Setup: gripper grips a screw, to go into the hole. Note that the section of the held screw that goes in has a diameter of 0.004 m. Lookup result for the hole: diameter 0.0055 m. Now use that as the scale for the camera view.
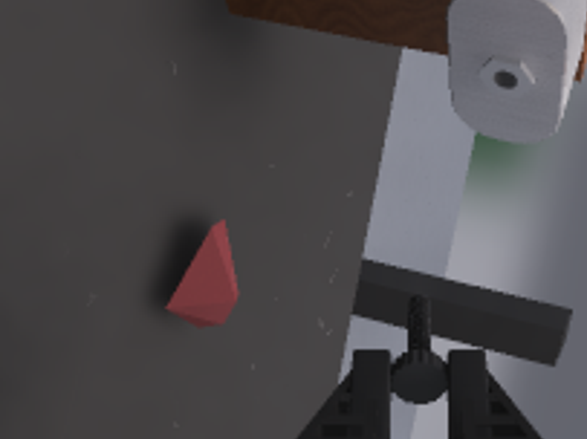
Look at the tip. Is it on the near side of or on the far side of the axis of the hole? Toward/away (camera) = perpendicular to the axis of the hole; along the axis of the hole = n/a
near side
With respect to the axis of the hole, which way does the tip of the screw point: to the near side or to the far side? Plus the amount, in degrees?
31° to the far side
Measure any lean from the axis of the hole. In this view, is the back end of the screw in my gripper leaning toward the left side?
No
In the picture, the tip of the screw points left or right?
left
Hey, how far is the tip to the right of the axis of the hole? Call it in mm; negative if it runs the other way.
-1.8
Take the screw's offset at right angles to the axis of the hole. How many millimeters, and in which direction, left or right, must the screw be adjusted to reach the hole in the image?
1.8 mm, right
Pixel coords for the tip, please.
x=419, y=302
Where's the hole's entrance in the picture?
x=505, y=80
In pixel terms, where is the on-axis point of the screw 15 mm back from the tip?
x=419, y=356
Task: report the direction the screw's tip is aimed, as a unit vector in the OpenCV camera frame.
[0.00, -0.61, 0.79]
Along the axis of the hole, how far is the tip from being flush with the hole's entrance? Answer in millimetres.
57.3 mm
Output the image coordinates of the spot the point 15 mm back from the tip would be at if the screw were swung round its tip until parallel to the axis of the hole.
x=393, y=376
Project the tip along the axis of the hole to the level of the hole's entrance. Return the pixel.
x=501, y=65
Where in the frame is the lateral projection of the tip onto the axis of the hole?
x=425, y=314
